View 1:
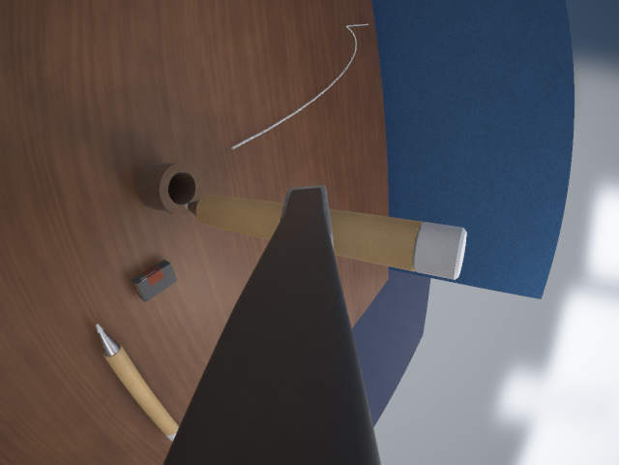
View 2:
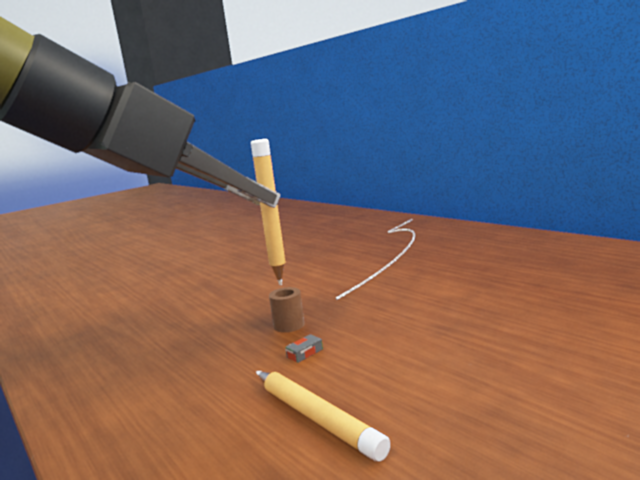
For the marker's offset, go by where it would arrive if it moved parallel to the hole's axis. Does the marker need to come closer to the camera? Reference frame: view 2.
No.
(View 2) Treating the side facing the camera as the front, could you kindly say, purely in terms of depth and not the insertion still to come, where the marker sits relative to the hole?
In front of it
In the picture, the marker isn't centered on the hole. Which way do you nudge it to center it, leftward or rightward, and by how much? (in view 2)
Rightward, 3.0 mm
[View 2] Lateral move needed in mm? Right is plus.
3.0 mm
